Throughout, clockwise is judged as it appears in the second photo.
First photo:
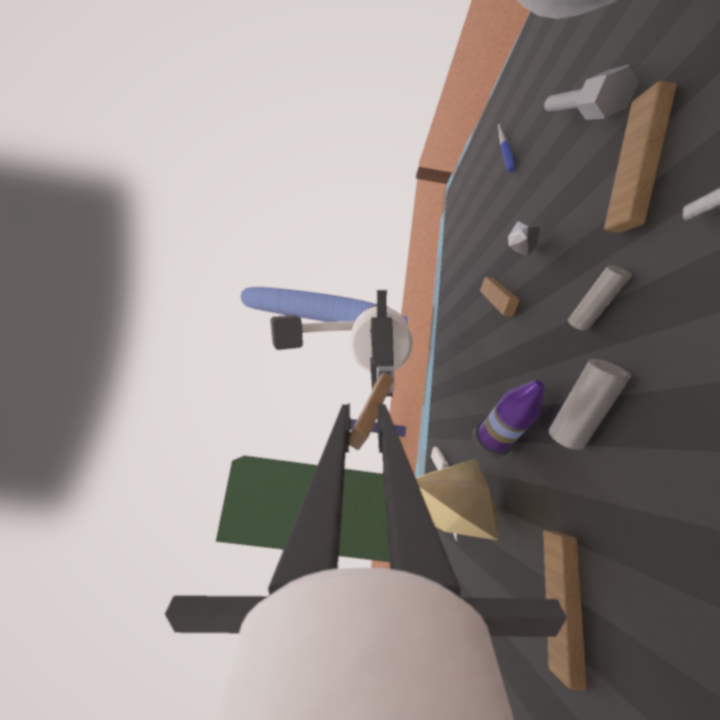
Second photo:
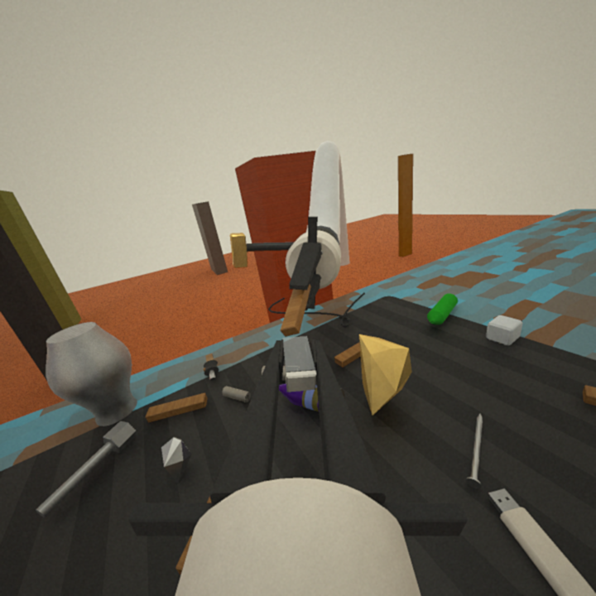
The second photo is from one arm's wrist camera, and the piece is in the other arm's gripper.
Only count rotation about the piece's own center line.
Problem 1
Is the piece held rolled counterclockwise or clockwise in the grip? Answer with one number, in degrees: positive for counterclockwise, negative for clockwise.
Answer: +27
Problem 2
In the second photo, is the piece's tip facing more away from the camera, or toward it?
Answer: Toward
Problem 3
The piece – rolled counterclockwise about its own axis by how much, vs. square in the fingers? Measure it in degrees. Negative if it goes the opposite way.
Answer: +27
